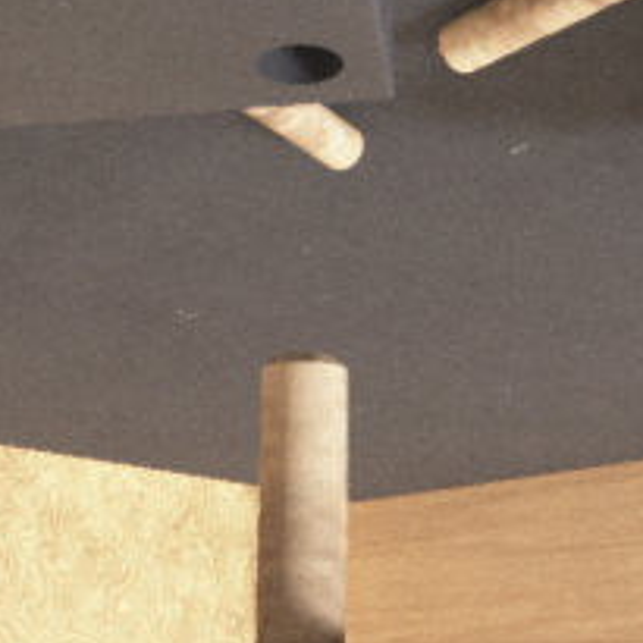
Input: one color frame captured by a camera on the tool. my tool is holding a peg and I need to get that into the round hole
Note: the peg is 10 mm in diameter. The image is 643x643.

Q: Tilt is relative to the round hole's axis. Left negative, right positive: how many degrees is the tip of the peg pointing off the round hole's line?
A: 2°

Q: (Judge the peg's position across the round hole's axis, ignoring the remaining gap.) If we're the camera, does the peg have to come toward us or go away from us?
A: toward us

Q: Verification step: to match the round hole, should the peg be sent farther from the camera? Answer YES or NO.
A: NO
